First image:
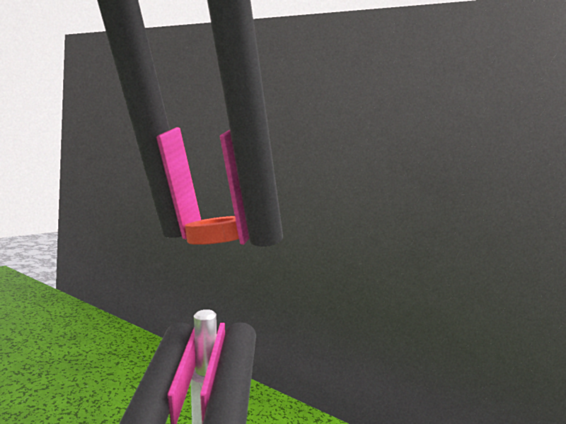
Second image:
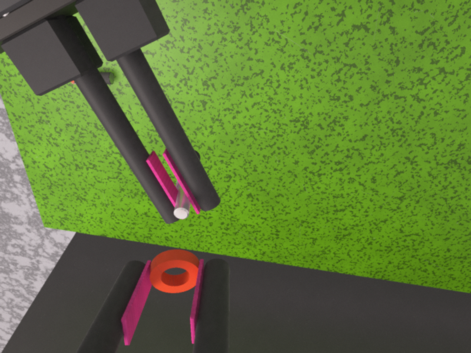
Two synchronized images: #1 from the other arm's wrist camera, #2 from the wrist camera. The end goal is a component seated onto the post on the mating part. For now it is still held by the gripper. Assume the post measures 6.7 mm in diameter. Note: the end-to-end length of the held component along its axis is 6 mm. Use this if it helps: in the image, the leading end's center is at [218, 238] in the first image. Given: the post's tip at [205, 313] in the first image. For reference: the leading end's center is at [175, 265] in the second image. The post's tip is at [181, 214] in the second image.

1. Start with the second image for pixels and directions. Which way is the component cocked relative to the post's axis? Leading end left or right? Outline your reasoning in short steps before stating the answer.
Leading end at [175, 265]
10 mm back along its center line: [175, 286]
If it were straight, that would be at [172, 287]
The difference has a component of 3.1 px right
At about 2.7 px/mm, that's 3.1 / 2.7 = 1.1 mm
Its back end leans asin(1.1 / 10) = 6° that way, so its leading end points left
So: Left
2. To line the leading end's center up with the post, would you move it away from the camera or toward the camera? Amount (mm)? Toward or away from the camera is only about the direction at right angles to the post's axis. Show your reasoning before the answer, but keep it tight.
The second image: leading end at [175, 265], post at [181, 214]
The first image: leading end at [218, 238], post at [205, 313]
Let g be the gap along the axis, d the offset away from the second image's camera, and s the offset to the right in the second image
s ≈ 1.1 mm
In the second image it looks 20.4 mm out along the axis: 0.67 g + 0.74 d = 20.4
In the first image it looks 22.4 mm out along the axis: 0.93 g + 0.26 d + 0.27 s = 22.4
Solving: g = 21.5 mm, d = 8.1 mm
So: 8.1 mm toward
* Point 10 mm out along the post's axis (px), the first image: [204, 281]
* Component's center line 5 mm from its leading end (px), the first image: [216, 222]
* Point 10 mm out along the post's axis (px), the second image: [178, 230]
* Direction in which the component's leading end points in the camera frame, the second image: [-0.13, -0.57, 0.81]
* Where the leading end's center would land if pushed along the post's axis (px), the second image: [181, 227]
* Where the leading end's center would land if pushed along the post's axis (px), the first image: [220, 304]
